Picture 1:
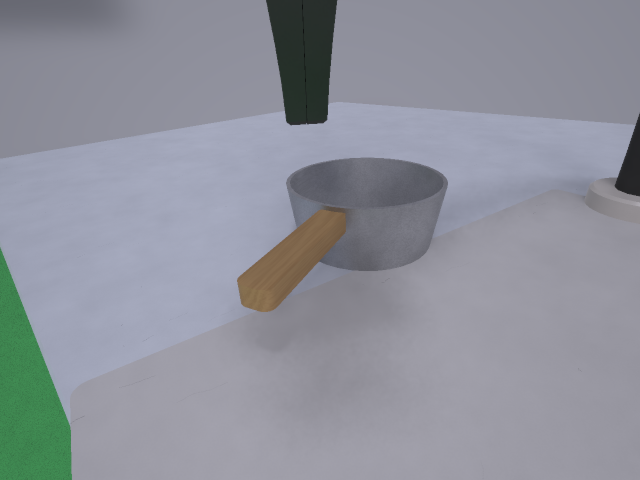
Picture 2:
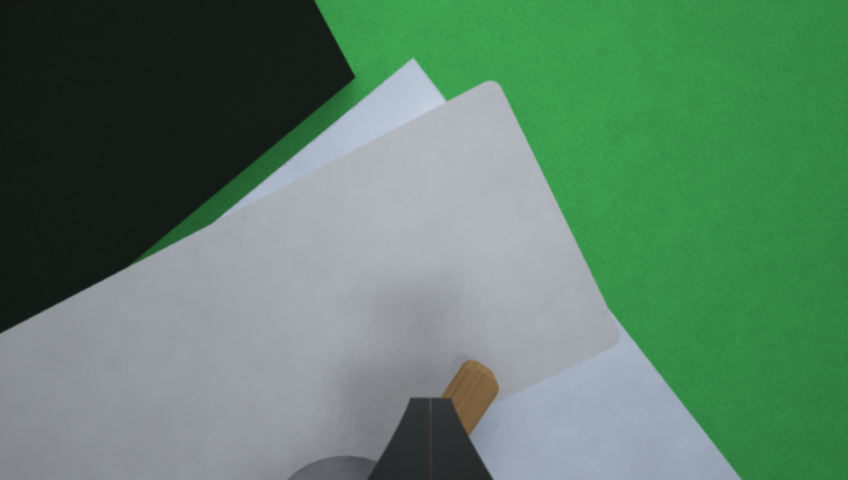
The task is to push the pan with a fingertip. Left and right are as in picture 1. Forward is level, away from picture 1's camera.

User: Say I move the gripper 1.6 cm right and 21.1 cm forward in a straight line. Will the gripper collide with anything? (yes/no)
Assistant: no
